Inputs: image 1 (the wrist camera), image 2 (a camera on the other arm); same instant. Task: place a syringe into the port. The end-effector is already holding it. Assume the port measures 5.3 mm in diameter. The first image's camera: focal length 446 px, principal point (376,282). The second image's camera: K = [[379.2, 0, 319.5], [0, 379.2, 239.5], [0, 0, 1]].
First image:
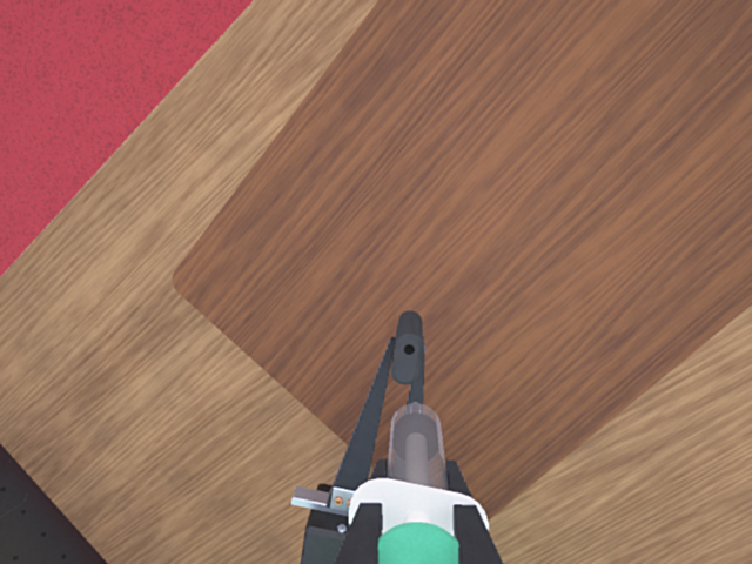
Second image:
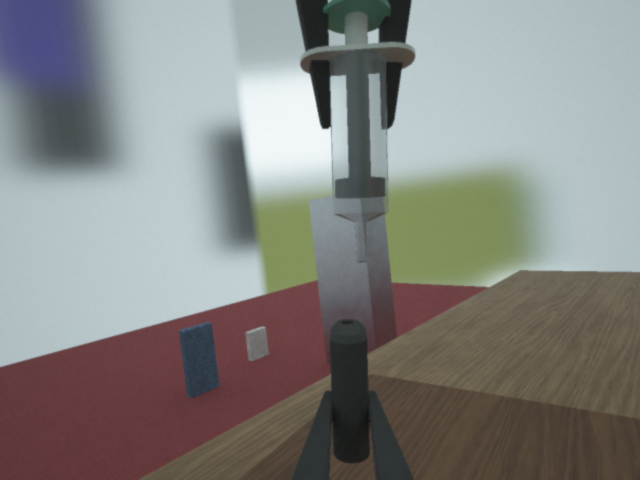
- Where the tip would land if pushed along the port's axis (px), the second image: (363,333)
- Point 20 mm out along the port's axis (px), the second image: (346,272)
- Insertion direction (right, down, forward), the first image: [0.08, -0.20, 0.98]
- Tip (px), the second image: (362,261)
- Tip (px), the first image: (415,405)
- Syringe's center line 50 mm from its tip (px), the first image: (416,478)
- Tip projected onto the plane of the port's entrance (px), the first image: (414,381)
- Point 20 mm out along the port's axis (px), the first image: (409,365)
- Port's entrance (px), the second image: (347,322)
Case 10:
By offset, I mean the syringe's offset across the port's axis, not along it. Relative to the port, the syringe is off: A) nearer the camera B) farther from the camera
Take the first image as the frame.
B
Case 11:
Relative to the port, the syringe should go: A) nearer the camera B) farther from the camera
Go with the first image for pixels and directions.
A
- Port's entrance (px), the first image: (409,349)
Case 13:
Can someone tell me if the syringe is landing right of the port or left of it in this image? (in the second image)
It's landing right of it.
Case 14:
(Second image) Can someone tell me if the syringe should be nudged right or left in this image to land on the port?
It should be nudged left.
